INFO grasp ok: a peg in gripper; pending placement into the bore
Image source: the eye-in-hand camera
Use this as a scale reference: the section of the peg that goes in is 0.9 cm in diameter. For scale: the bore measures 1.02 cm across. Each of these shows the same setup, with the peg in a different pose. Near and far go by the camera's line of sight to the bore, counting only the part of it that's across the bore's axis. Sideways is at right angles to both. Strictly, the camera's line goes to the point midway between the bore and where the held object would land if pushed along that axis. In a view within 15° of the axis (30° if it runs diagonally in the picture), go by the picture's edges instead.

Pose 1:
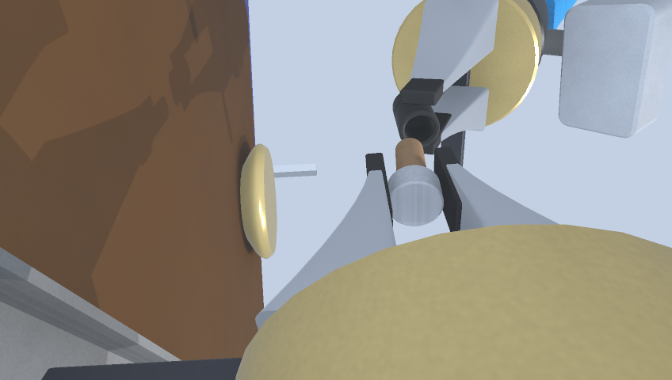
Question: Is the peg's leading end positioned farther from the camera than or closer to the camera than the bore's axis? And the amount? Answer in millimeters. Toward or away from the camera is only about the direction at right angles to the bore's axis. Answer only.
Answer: Farther, 0.3 mm
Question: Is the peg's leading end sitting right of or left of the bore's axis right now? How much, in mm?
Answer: Left, 5.3 mm
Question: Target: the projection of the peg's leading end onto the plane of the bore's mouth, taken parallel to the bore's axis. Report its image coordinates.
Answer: x=405, y=136
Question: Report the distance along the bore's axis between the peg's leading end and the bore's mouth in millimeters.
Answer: 9.3 mm

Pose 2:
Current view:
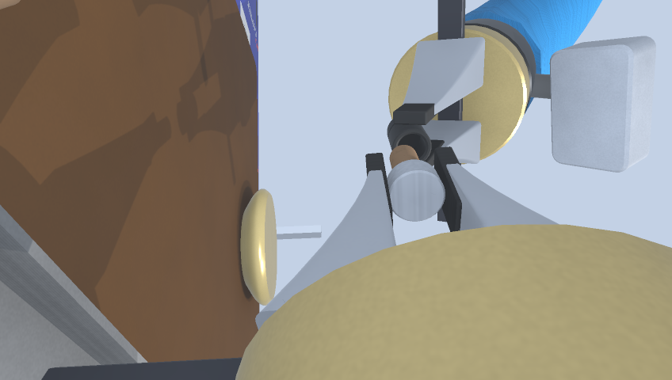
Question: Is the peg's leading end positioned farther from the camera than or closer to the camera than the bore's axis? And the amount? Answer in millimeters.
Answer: Closer, 2.5 mm
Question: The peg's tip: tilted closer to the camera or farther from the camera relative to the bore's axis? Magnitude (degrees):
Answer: 0°
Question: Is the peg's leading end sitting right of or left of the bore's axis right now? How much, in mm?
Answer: Left, 4.0 mm
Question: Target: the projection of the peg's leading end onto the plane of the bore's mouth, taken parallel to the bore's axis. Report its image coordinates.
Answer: x=399, y=146
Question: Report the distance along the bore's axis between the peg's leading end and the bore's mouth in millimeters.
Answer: 11.1 mm

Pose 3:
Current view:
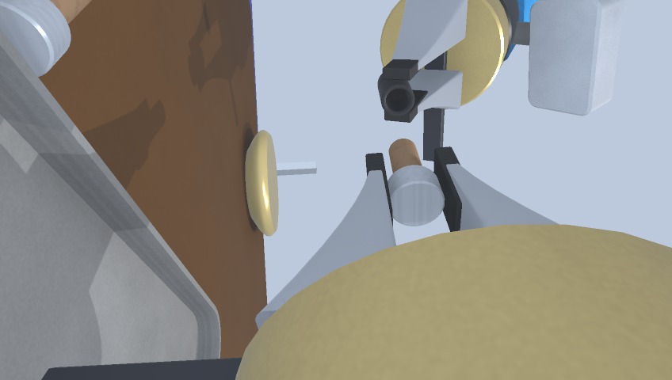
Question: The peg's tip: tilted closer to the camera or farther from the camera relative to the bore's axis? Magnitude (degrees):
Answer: 0°
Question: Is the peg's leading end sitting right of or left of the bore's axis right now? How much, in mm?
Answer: Left, 3.5 mm
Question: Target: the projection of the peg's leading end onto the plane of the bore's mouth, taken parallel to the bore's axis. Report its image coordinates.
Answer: x=389, y=101
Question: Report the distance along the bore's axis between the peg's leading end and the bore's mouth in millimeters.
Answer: 44.1 mm

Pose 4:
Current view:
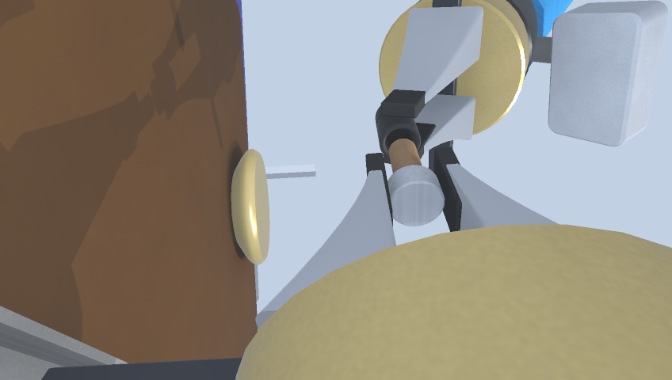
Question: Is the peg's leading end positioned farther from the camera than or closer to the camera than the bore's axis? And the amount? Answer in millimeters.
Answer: Closer, 0.3 mm
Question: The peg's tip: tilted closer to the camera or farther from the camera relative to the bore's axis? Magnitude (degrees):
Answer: 0°
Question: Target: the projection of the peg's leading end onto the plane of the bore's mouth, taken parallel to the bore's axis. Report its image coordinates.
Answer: x=400, y=142
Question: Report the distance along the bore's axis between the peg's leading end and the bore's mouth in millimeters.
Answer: 4.9 mm

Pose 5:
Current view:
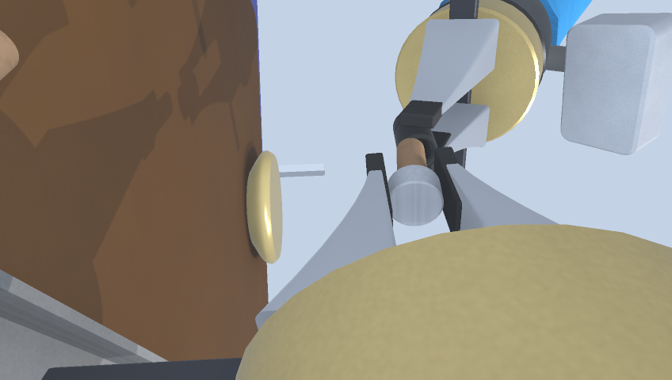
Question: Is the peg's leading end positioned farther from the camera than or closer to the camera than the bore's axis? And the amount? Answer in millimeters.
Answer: Closer, 7.0 mm
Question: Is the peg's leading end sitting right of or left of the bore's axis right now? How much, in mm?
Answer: Left, 2.2 mm
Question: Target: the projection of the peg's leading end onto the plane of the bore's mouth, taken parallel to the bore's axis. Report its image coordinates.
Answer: x=407, y=136
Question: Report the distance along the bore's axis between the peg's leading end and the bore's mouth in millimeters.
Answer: 8.8 mm

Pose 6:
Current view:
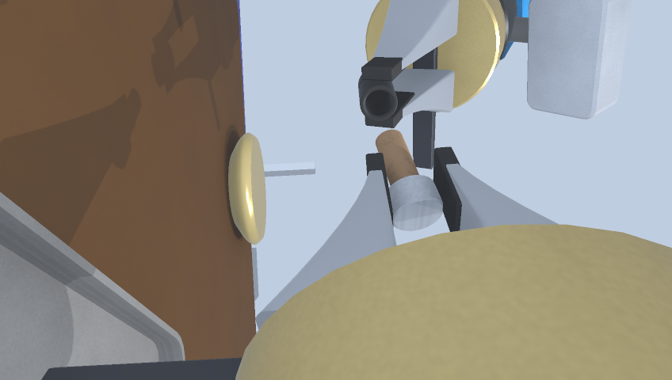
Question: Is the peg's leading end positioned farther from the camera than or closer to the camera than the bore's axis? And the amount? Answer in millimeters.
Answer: Farther, 2.1 mm
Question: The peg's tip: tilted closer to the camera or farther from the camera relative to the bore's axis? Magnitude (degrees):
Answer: Closer, 19°
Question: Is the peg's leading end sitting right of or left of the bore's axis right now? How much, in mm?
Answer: Right, 0.7 mm
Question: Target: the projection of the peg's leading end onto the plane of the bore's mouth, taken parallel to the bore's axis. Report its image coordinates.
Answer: x=381, y=108
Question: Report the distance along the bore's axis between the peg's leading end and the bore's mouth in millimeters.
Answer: 25.1 mm
